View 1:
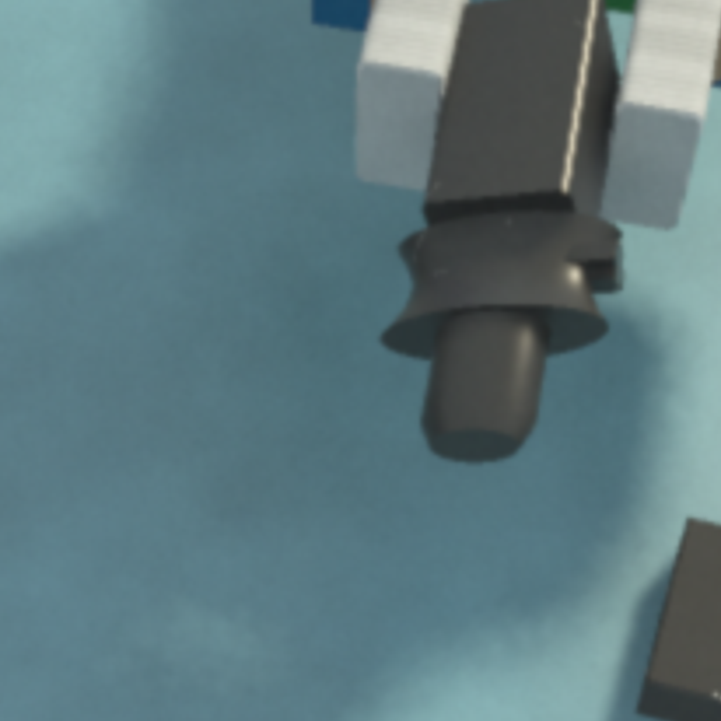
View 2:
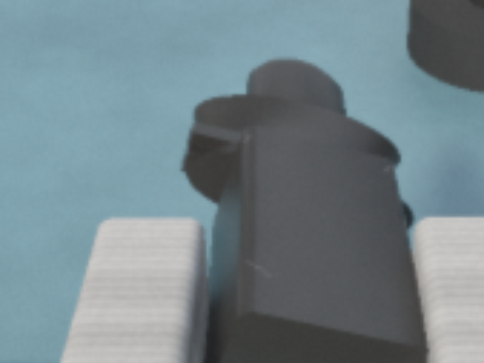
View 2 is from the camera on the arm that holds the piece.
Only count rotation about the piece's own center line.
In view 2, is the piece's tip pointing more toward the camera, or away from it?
Away

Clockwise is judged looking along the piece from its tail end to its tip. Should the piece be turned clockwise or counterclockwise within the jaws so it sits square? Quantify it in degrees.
18° counterclockwise

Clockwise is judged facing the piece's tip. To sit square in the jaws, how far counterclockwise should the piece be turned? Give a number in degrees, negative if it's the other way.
-18
